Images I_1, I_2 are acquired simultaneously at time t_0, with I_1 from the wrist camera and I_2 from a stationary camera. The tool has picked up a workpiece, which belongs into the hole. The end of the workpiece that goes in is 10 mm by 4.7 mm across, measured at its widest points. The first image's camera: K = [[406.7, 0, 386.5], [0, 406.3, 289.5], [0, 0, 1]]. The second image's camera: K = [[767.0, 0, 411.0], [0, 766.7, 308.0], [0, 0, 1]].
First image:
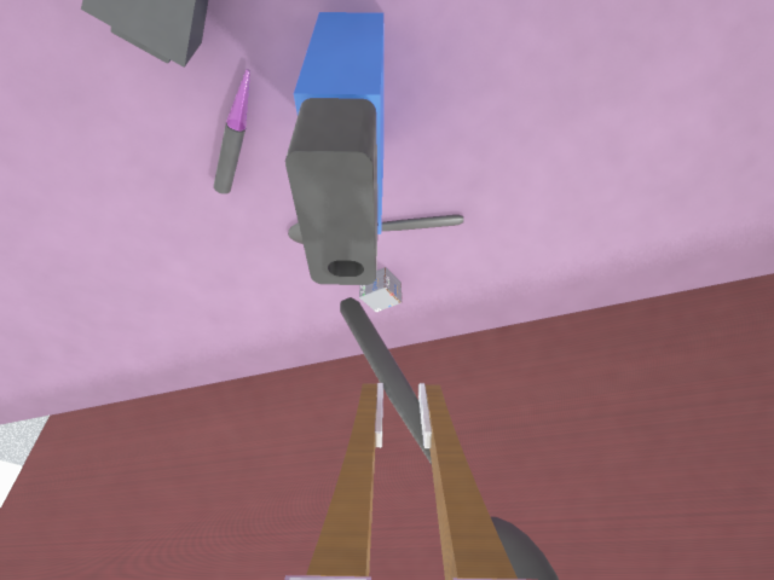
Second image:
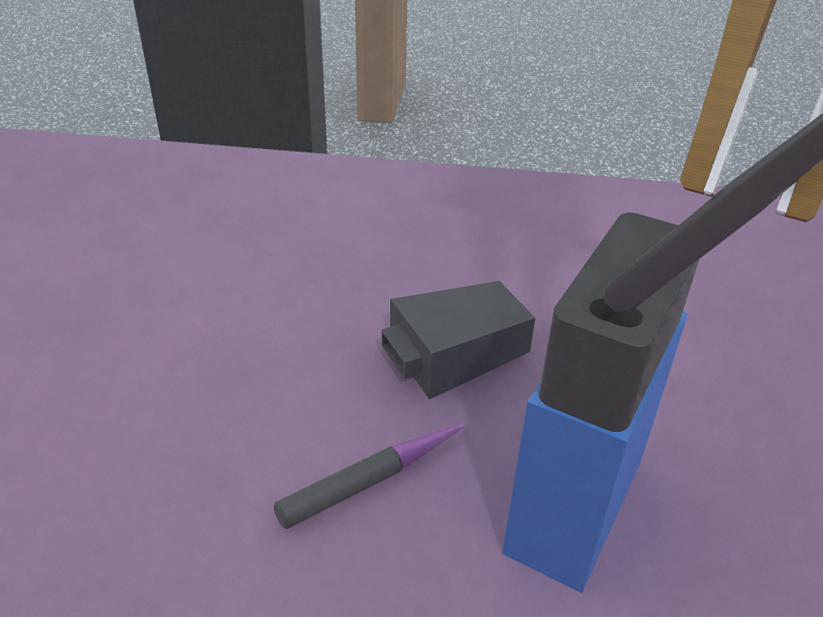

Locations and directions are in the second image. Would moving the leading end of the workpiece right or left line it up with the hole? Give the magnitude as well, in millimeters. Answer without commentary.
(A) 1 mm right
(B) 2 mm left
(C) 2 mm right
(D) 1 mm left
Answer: C

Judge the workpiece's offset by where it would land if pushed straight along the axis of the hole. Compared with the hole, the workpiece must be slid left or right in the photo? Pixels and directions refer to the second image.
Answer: Right

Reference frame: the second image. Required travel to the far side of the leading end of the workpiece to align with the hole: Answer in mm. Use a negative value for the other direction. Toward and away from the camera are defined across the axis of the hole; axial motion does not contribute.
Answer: 10

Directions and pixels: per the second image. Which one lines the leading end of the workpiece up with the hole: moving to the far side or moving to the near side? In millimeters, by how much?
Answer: 10 mm to the far side

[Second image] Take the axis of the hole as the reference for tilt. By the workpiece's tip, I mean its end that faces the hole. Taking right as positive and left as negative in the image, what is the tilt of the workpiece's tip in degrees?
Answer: -28°

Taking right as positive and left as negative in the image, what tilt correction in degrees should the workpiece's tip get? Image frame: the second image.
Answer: 28°

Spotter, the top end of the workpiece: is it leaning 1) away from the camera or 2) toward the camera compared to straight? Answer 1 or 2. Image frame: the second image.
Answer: 2

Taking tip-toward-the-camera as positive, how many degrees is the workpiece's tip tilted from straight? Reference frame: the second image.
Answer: -9 degrees
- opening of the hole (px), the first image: (345, 268)
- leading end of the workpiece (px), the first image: (346, 300)
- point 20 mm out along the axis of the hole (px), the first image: (342, 304)
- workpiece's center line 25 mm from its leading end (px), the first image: (371, 343)
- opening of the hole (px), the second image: (616, 312)
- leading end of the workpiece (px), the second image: (611, 304)
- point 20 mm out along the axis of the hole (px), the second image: (629, 258)
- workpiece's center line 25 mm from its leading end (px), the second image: (671, 256)
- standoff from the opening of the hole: 10 mm
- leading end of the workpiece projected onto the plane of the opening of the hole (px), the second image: (605, 331)
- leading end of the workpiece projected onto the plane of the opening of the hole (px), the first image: (347, 283)

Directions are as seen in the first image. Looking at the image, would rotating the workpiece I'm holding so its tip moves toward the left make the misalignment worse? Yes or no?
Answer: Yes

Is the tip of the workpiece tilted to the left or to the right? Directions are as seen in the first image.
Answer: The tip is tilted to the left.

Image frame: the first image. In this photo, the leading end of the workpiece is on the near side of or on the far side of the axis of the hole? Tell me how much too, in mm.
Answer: 10 mm to the far side

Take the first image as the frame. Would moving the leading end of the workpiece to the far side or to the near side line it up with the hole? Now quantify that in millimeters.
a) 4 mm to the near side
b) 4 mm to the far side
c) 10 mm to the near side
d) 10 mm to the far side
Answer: c
